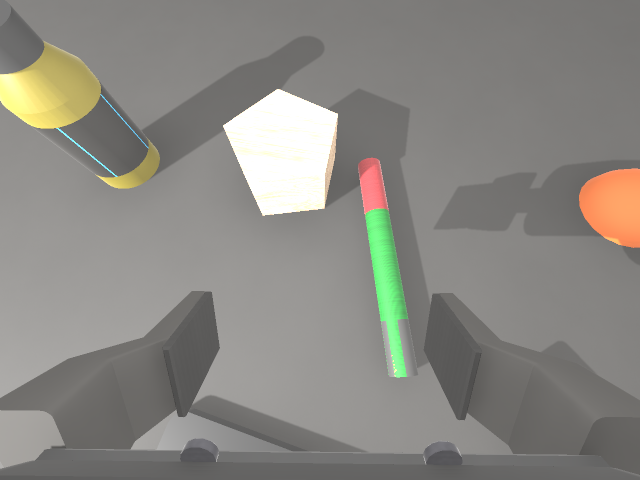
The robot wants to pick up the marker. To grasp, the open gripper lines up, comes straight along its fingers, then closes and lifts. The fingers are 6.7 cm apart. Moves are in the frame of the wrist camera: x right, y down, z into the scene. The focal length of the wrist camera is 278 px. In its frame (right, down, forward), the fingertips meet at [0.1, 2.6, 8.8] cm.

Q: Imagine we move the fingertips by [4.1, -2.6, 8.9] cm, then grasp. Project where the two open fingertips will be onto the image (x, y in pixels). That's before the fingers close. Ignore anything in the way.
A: [332, 239] and [438, 240]

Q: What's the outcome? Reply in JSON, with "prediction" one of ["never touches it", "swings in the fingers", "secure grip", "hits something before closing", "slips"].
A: {"prediction": "secure grip"}

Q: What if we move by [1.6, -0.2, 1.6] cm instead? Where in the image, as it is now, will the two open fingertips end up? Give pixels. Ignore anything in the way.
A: [274, 302] and [452, 303]

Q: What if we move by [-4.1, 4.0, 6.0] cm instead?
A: [182, 361] and [307, 363]

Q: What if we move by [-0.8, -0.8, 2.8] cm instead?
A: [222, 281] and [382, 282]
